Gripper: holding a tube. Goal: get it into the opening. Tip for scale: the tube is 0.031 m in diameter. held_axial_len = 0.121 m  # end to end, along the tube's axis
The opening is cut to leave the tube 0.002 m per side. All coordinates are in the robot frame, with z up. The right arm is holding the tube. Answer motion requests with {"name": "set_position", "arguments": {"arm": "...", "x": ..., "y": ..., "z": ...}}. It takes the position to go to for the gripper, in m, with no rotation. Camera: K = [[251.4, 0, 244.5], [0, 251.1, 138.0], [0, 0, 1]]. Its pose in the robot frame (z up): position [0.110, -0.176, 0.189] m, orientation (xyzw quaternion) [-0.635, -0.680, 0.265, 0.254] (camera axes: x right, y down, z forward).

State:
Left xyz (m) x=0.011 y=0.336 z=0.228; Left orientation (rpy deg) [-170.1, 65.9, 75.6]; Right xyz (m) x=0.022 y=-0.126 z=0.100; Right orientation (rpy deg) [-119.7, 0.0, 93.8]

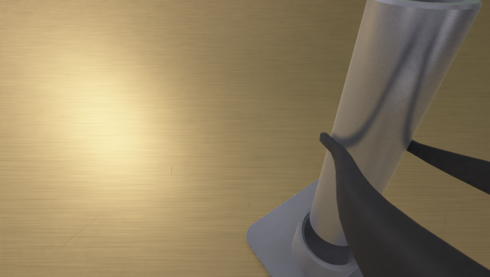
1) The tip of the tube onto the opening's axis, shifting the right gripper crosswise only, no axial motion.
{"name": "set_position", "arguments": {"arm": "right", "x": 0.026, "y": -0.126, "z": 0.100}}

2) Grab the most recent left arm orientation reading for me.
[-170.1, 65.9, 75.6]

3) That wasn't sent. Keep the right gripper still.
{"name": "set_position", "arguments": {"arm": "right", "x": 0.022, "y": -0.126, "z": 0.100}}
